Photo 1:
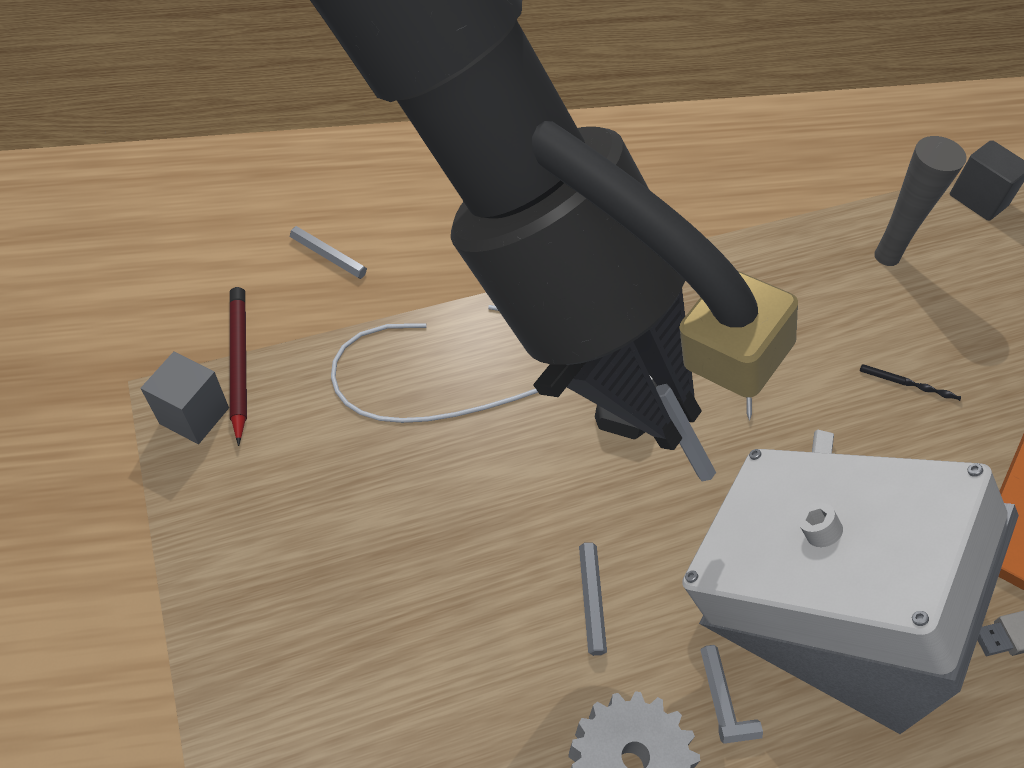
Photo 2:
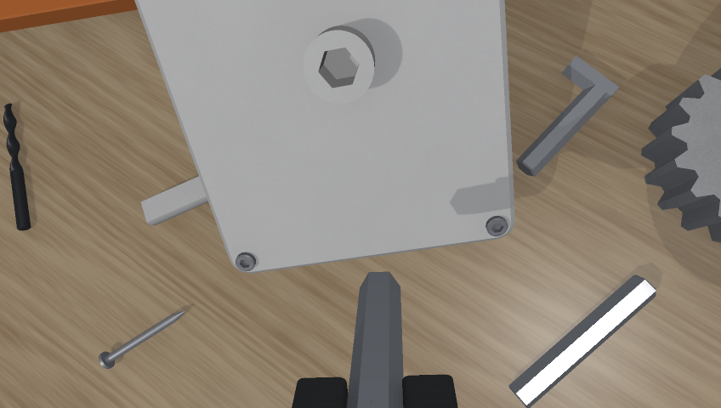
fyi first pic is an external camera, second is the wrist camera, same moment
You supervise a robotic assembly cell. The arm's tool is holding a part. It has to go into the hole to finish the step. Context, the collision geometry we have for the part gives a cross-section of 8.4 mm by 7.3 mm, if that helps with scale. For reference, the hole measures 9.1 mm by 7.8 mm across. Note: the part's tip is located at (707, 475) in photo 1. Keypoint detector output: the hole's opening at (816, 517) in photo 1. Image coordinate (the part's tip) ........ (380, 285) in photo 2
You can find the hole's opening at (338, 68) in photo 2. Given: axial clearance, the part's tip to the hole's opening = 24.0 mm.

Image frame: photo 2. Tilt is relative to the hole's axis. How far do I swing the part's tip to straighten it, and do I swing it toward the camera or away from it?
2°, toward the camera

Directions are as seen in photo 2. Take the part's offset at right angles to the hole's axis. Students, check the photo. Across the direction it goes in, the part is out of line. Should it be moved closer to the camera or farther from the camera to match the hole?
Closer

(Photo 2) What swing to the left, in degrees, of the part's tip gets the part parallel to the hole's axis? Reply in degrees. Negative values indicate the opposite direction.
1

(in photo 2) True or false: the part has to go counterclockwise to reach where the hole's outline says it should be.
True.
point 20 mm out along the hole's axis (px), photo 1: (798, 485)
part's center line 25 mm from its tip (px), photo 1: (685, 435)
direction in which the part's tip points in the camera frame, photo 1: [0.47, 0.71, 0.53]
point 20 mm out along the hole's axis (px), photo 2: (329, 87)
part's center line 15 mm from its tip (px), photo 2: (378, 333)
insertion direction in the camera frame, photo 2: [0.03, -0.44, 0.90]
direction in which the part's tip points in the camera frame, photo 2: [0.05, -0.41, 0.91]
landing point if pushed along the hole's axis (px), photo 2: (380, 229)
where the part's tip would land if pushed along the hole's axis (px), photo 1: (729, 511)
